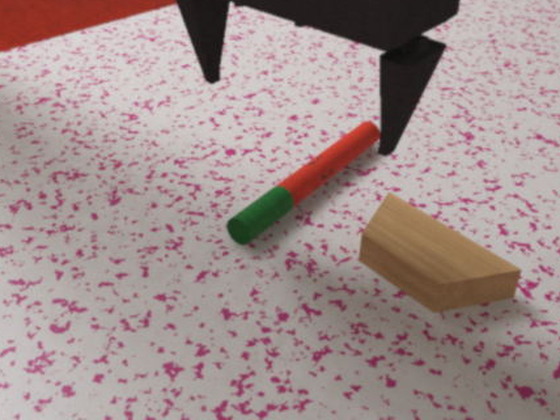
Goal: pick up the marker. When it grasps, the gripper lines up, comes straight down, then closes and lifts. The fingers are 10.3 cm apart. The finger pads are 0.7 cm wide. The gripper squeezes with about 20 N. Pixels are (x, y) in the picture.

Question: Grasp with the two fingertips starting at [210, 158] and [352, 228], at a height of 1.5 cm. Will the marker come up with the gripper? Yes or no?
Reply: No
